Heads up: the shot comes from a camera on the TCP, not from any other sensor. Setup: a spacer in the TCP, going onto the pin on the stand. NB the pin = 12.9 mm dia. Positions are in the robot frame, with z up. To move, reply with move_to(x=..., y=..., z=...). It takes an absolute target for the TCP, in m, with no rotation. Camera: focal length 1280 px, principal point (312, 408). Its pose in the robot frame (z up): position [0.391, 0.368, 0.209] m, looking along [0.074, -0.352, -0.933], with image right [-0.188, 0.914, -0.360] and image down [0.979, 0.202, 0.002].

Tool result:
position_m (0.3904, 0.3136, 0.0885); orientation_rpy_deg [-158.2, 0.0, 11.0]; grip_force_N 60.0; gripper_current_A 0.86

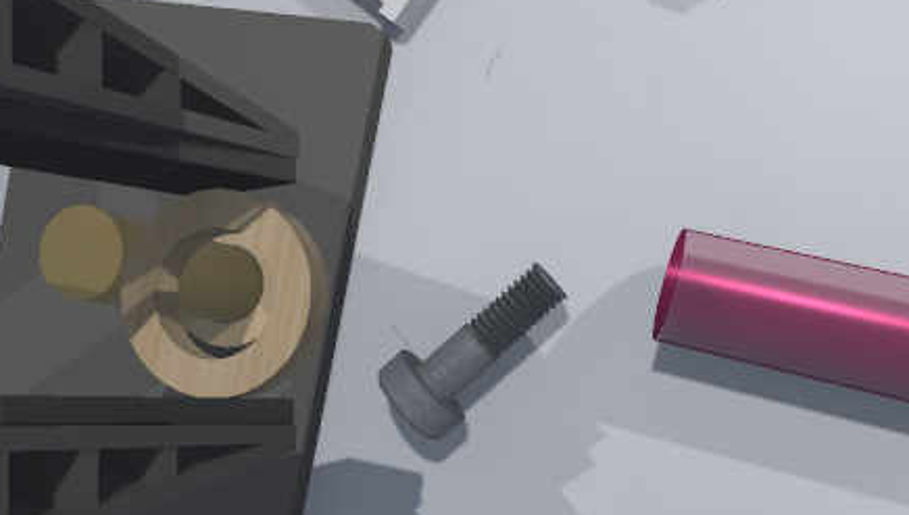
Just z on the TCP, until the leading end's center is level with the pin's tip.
move_to(x=0.3904, y=0.3136, z=0.0616)
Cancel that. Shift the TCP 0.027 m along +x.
move_to(x=0.4174, y=0.3136, z=0.0885)
